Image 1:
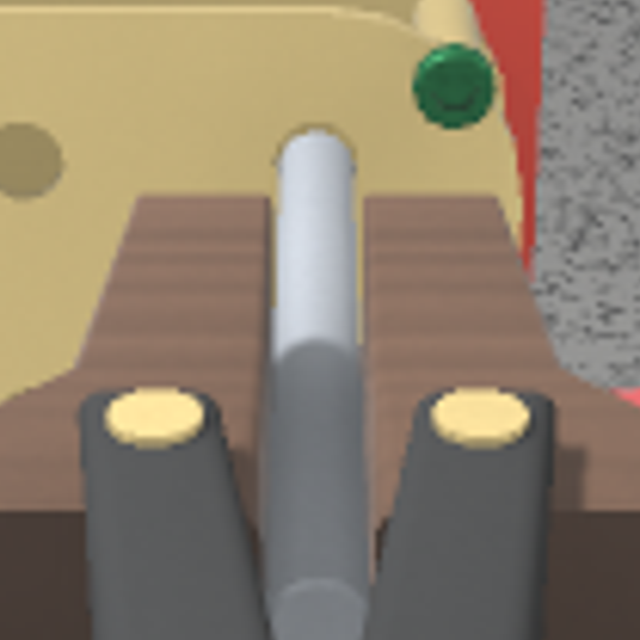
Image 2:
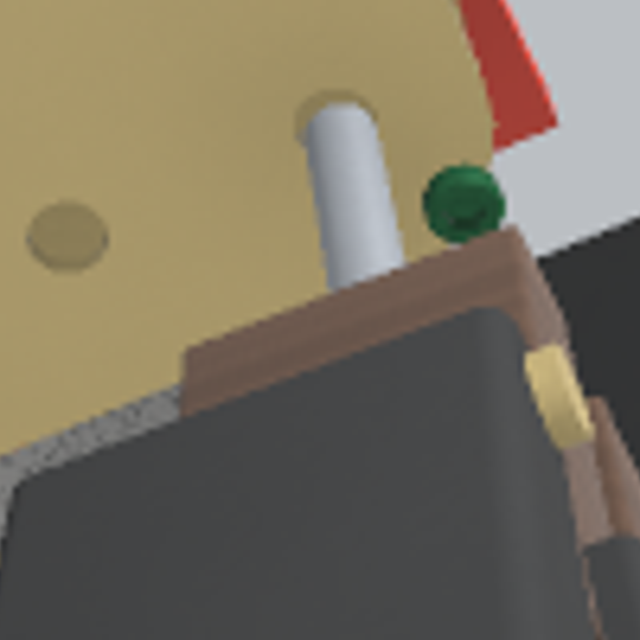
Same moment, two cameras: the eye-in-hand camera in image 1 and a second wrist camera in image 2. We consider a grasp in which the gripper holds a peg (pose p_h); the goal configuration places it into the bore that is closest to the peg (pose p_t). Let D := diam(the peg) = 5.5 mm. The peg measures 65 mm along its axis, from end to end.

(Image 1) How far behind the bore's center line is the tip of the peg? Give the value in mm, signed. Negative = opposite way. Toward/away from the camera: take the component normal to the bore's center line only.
-0.3

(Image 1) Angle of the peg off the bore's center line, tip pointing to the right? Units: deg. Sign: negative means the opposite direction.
-0.1
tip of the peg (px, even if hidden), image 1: (316, 164)
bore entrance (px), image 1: (316, 161)
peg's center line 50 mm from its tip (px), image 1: (317, 485)
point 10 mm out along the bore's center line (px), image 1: (316, 211)
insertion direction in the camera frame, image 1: [0.00, -0.45, 0.89]
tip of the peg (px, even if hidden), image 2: (339, 133)
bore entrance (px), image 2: (334, 125)
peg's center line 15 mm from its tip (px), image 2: (360, 243)
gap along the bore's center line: 1.5 mm
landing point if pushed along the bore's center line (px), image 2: (338, 123)
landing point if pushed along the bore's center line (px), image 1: (316, 157)
